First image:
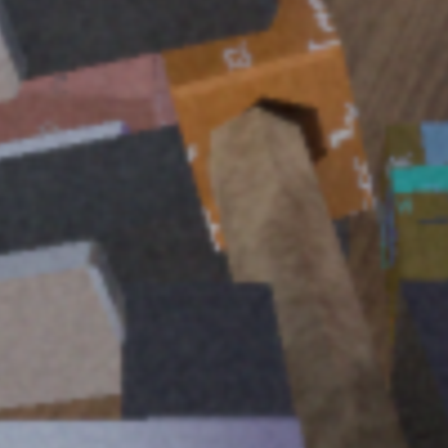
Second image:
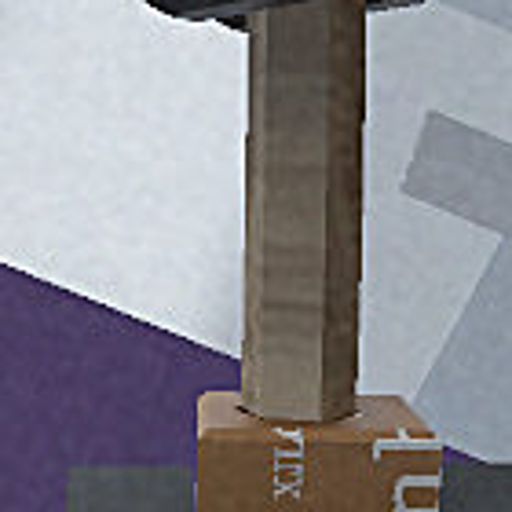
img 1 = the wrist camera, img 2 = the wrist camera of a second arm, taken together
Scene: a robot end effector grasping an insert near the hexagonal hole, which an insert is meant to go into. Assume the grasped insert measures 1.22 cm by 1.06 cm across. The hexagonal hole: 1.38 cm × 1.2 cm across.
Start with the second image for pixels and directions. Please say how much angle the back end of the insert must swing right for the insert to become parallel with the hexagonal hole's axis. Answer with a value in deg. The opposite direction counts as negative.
0
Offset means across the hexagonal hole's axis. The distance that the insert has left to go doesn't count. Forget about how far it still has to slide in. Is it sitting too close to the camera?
Yes
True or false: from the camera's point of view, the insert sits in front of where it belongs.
True
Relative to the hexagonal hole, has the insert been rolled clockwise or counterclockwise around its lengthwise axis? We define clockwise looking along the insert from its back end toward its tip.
Clockwise
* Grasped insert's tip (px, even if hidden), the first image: (252, 149)
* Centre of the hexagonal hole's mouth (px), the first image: (274, 144)
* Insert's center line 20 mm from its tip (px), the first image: (281, 246)
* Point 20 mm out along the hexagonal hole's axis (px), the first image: (304, 241)
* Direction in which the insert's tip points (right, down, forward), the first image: [-0.08, -0.54, 0.84]
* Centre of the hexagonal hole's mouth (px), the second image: (297, 410)
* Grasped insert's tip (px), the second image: (297, 413)
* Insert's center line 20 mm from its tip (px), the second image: (303, 220)
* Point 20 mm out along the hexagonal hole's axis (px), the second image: (302, 220)
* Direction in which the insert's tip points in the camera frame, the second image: [-0.01, 0.99, 0.17]
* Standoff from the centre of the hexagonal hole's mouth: 0.1 mm
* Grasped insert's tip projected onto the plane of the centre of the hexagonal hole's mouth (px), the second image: (297, 415)
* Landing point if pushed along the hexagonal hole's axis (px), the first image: (252, 148)
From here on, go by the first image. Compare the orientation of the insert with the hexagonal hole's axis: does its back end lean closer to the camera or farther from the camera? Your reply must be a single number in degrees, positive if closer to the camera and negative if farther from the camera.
0
